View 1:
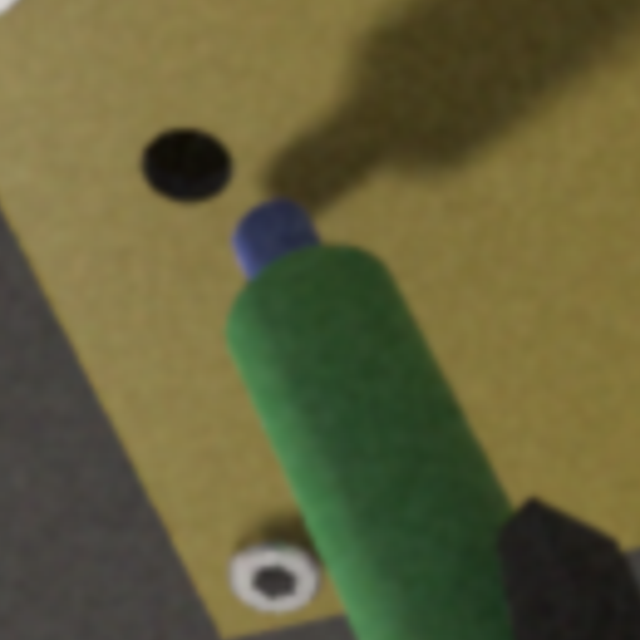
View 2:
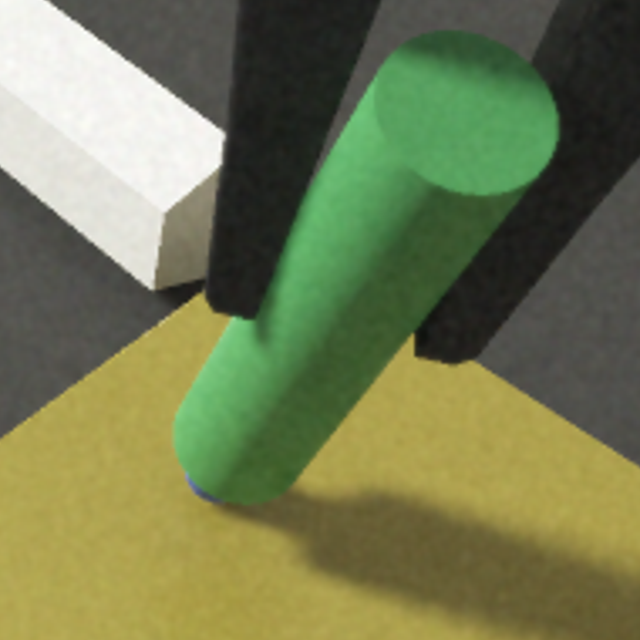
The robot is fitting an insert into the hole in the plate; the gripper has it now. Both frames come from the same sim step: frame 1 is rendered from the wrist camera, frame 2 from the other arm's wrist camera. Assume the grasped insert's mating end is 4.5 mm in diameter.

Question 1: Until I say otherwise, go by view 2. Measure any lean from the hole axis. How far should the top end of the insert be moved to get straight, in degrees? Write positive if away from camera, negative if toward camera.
+19°

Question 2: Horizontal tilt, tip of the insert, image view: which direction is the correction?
Right

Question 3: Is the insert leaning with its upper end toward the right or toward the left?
Its upper end is leaning toward the right.

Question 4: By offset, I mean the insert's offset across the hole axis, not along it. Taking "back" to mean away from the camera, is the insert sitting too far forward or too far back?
too far forward
